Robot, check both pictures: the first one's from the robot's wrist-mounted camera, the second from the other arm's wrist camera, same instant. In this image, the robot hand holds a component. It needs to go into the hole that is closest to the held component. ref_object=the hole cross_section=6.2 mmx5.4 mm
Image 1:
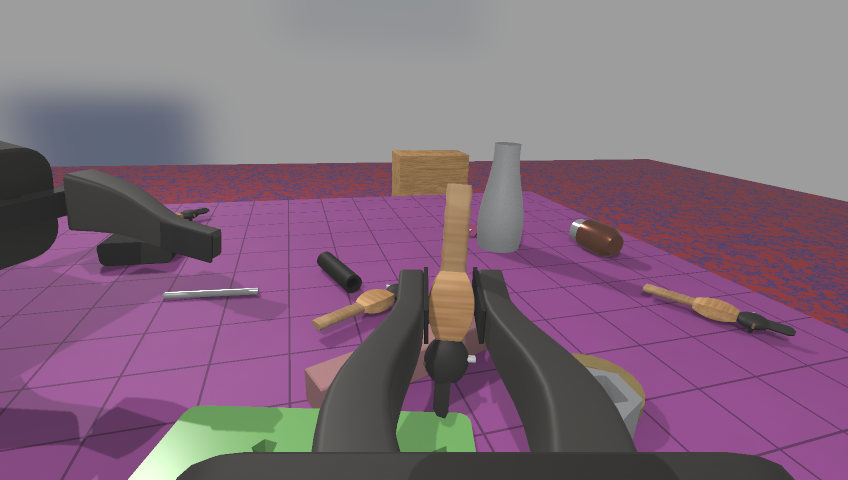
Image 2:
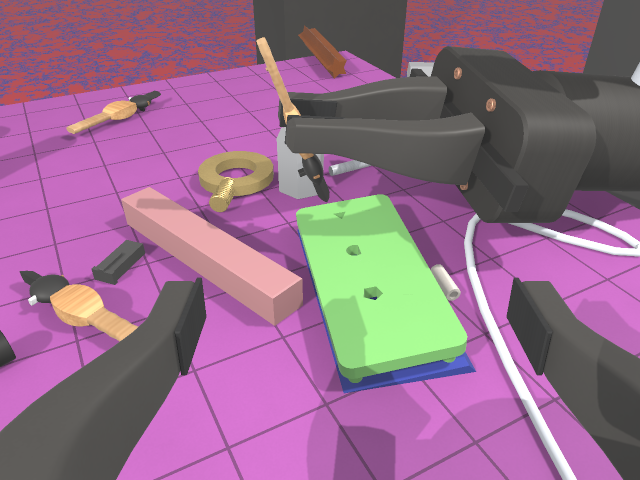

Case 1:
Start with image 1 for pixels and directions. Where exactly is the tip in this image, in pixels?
(442, 416)

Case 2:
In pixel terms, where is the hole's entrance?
(441, 452)

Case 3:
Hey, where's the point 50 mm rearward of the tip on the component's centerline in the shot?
(453, 262)

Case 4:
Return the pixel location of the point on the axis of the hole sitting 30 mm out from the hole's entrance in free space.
(445, 367)

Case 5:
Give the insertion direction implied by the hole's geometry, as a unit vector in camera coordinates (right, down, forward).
[-0.04, 0.97, 0.25]

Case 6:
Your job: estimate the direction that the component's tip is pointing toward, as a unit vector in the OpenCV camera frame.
[-0.08, 1.00, 0.01]

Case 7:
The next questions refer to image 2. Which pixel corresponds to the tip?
(326, 200)

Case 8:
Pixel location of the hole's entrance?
(340, 214)

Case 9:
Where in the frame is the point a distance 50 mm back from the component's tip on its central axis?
(285, 101)

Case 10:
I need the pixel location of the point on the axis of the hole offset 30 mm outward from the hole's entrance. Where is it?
(335, 157)

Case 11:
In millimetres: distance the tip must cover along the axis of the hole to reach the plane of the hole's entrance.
9 mm

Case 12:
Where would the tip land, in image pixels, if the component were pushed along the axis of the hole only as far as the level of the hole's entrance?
(328, 216)

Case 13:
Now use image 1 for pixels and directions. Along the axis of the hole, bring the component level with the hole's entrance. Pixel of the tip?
(440, 439)

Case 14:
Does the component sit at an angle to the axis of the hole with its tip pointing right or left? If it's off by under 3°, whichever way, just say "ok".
ok

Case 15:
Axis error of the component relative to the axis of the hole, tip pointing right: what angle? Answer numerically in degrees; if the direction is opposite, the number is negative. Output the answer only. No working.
-1

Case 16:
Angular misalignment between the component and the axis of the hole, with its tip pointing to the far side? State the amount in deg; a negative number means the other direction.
-14

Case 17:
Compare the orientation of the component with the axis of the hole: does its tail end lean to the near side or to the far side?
Far side

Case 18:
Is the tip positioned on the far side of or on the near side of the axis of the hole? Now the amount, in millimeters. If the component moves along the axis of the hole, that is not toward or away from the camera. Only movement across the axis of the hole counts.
Far side, 6 mm

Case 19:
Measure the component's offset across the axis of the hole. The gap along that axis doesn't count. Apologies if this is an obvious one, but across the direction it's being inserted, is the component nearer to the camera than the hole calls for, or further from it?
further
